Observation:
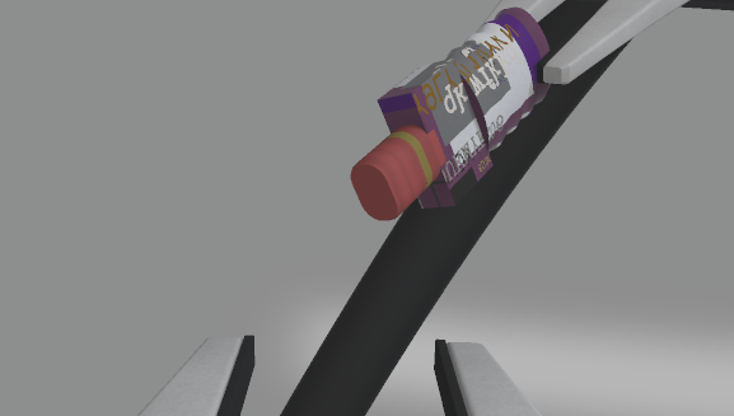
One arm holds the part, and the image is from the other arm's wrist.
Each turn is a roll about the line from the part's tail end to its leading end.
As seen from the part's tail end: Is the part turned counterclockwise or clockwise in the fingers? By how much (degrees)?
Clockwise, 19 deg
